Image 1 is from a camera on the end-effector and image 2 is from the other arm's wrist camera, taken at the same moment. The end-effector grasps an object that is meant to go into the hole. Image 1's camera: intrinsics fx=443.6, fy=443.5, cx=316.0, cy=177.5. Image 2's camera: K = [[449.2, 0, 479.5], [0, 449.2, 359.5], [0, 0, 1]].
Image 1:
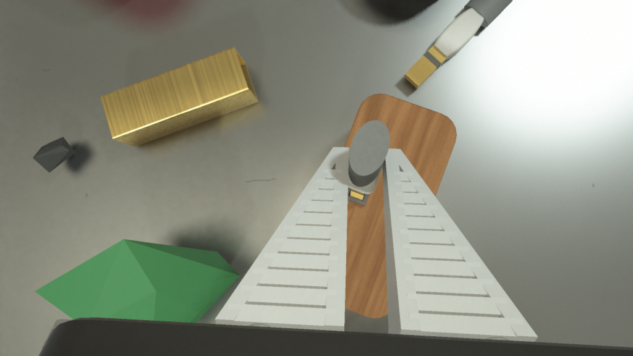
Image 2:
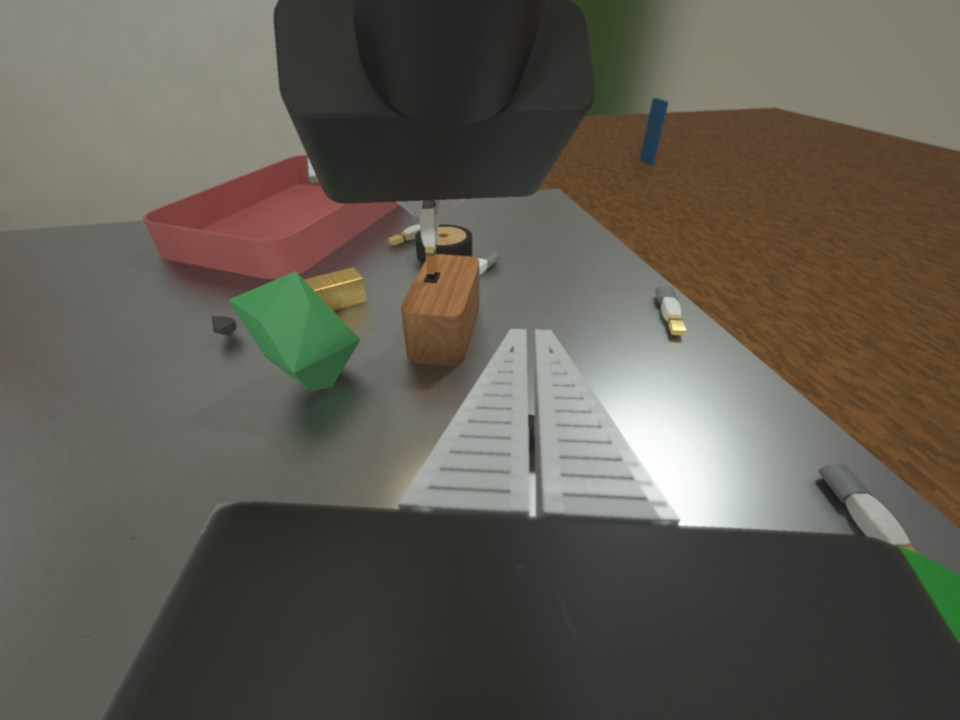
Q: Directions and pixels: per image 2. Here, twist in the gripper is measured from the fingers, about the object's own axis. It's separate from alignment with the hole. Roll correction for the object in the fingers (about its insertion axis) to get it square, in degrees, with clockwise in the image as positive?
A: -19°
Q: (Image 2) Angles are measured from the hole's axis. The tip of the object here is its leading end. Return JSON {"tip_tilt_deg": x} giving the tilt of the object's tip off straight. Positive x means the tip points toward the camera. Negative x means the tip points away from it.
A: {"tip_tilt_deg": 5}
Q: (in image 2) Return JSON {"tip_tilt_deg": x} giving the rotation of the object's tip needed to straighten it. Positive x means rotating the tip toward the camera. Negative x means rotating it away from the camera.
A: {"tip_tilt_deg": -5}
